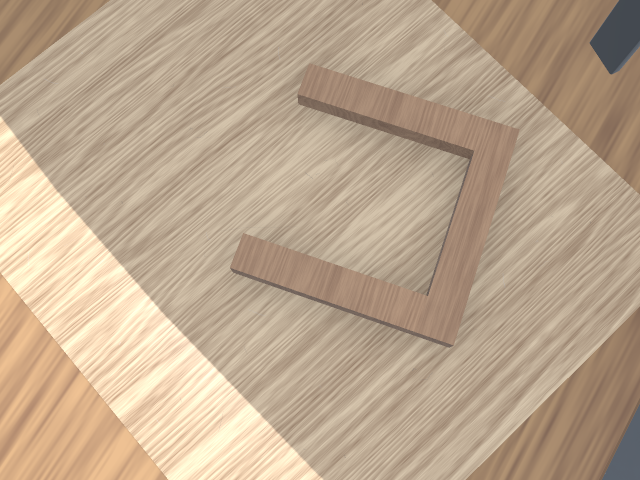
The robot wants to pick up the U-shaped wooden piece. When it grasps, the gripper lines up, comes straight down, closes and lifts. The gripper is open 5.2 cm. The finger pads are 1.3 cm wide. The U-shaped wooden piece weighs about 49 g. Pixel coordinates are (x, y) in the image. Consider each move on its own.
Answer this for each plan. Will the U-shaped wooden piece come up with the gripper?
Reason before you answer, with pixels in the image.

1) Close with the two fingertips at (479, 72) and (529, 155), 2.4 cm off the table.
Way in: clear.
Between the pads: nothing. They close 1.1 cm short of it.
Answer: No.

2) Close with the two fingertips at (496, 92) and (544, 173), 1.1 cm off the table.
Way in: clear.
The fingers overlap it by 0.2 cm from their tips.
They only catch its edge, so the first finger pushes it aside.
Answer: No.
